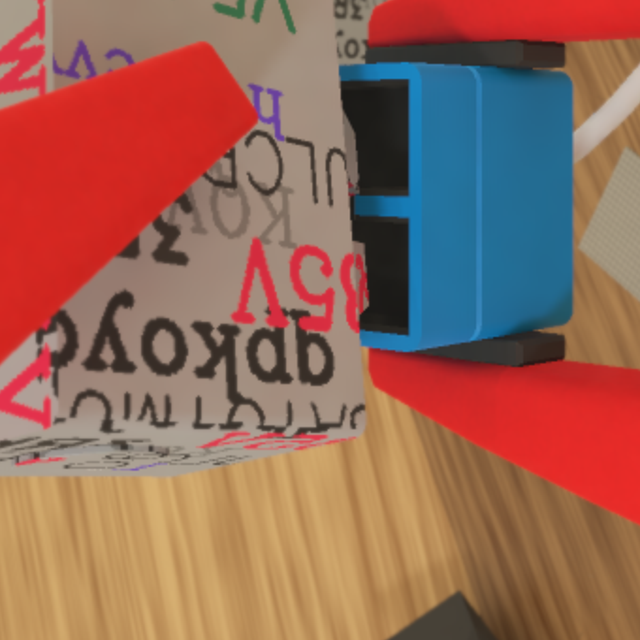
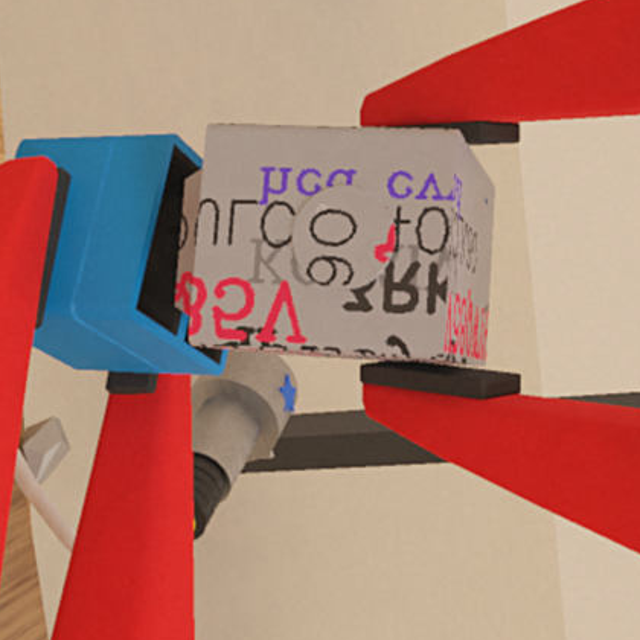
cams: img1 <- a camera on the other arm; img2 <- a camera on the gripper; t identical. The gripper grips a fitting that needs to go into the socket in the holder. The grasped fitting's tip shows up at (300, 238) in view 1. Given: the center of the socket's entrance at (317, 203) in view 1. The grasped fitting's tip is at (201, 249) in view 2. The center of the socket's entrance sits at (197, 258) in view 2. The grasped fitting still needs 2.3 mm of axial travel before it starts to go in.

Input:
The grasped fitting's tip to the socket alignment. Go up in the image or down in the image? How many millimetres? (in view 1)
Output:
3.2 mm up

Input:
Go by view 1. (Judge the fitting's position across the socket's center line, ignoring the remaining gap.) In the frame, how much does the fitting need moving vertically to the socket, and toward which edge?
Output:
3.2 mm, toward the top edge

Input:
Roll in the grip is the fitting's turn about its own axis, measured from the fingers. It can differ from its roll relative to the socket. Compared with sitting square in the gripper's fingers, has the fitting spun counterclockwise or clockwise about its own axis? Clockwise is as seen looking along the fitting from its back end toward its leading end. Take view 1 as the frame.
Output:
clockwise

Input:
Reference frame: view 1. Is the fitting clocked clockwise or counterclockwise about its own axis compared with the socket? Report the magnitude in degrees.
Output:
16 degrees counterclockwise

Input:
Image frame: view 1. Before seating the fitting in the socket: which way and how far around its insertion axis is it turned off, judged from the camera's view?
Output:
counterclockwise 16°

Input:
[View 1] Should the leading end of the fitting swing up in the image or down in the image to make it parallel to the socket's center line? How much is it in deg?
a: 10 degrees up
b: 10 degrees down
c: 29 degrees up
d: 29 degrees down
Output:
a

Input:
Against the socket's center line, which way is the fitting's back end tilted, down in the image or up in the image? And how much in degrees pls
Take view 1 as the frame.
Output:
10 degrees up

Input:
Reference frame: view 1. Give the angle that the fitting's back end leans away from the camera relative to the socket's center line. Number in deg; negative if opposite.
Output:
1
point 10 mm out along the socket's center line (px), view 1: (238, 207)
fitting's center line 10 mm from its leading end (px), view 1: (217, 224)
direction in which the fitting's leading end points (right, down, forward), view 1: [0.65, 0.17, 0.74]
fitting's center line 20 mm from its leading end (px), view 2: (349, 255)
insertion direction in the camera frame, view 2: [-0.94, 0.00, 0.33]
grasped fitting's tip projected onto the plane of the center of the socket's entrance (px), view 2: (186, 249)
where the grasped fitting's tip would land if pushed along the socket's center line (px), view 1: (318, 237)
